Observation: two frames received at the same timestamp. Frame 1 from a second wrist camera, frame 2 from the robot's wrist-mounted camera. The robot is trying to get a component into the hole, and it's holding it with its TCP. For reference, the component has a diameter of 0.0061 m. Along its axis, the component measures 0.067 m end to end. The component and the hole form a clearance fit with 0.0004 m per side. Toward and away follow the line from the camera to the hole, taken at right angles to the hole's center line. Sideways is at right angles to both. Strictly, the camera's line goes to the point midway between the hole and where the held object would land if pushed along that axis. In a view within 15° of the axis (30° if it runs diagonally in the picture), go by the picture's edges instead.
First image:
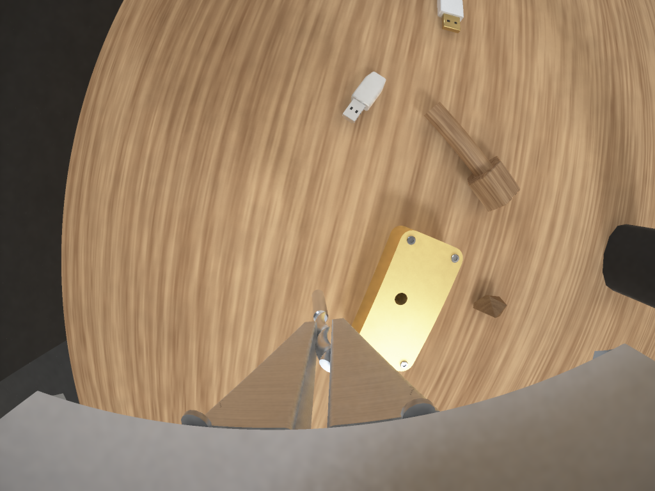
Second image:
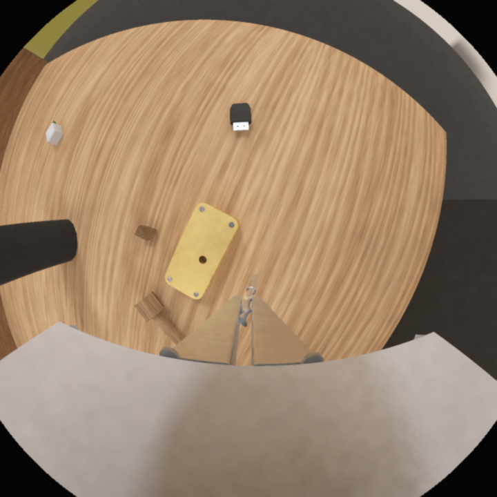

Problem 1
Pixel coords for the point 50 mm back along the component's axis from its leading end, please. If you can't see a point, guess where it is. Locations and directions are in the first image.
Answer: (323, 340)
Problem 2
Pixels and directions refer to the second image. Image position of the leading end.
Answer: (254, 277)
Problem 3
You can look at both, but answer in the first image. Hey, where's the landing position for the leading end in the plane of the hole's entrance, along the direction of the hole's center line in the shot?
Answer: (318, 289)
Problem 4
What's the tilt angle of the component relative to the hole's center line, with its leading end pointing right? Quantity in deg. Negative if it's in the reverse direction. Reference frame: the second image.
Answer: 5
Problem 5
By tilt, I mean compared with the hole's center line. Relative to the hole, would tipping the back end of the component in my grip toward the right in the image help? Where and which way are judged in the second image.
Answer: Yes
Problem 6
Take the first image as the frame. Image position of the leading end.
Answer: (318, 295)
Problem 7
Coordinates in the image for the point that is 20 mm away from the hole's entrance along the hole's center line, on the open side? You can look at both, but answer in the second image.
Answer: (195, 265)
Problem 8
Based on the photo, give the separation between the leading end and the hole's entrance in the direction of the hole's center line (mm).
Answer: 9 mm
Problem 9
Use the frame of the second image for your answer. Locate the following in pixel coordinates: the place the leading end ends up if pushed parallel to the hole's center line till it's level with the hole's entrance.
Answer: (254, 273)
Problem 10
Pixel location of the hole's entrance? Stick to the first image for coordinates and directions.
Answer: (401, 299)
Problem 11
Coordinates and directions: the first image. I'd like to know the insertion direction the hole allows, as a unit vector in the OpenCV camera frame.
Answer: [0.02, -0.16, 0.99]
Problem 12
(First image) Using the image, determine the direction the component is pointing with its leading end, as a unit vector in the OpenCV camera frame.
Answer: [-0.07, -0.14, 0.99]
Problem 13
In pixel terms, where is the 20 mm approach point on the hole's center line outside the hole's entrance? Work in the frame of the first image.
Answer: (410, 312)
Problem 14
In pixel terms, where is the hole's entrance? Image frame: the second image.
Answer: (202, 259)
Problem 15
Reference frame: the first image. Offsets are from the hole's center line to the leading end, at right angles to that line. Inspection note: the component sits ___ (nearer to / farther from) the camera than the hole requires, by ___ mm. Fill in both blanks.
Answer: Nearer to, 18 mm
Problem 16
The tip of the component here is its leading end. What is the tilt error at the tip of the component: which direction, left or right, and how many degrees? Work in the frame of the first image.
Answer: Left, 5°
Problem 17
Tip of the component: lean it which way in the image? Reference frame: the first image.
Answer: Right
